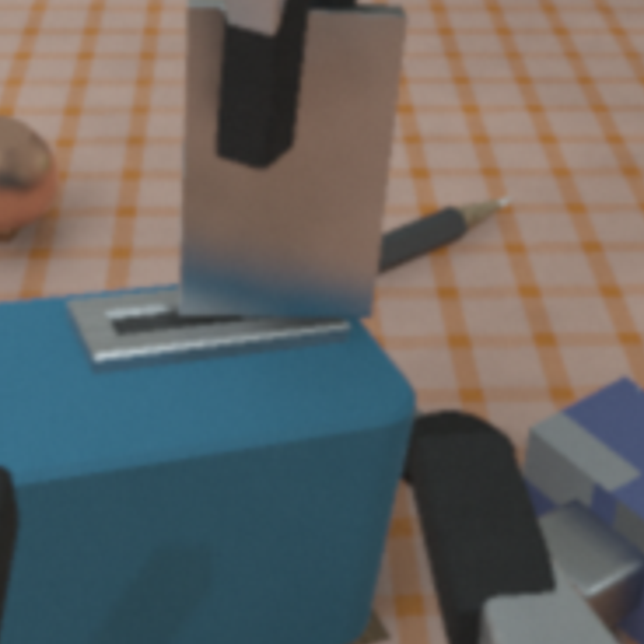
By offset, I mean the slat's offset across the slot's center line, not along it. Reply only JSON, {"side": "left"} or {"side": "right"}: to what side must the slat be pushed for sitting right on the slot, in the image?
{"side": "left"}
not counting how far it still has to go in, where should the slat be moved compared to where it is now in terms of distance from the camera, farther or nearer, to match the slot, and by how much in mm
nearer, 2 mm
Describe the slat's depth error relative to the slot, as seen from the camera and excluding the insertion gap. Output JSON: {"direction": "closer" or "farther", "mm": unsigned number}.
{"direction": "farther", "mm": 2}
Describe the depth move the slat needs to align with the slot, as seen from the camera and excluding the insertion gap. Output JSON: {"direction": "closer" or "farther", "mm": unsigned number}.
{"direction": "closer", "mm": 2}
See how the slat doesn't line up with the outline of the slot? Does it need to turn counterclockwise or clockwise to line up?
counterclockwise
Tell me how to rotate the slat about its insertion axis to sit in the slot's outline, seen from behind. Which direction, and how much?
Counterclockwise, 17 degrees
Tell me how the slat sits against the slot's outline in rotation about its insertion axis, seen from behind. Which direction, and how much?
Clockwise, 17 degrees
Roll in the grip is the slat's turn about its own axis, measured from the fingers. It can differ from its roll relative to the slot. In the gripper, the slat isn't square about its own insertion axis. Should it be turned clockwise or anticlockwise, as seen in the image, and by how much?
clockwise, 30°
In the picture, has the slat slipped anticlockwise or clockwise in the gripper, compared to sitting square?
anticlockwise
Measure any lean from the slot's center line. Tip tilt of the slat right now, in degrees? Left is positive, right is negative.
-3°
